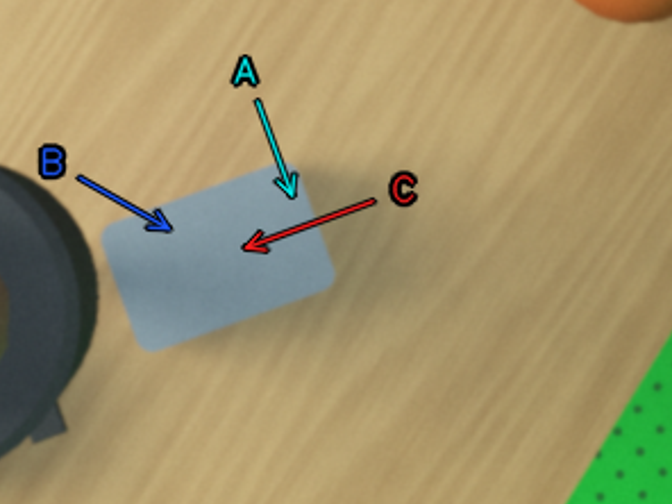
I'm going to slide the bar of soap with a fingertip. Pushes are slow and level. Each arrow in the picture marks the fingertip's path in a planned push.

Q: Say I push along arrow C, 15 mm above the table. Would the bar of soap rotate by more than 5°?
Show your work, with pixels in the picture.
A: The push goes from [373, 201] to [246, 247].
In the picture, it goes mostly left.
The center of mass is at [217, 255].
The push's line passes through the center of mass.
Pushing left, through the center of mass, slides it with almost no turn.
Answer: No
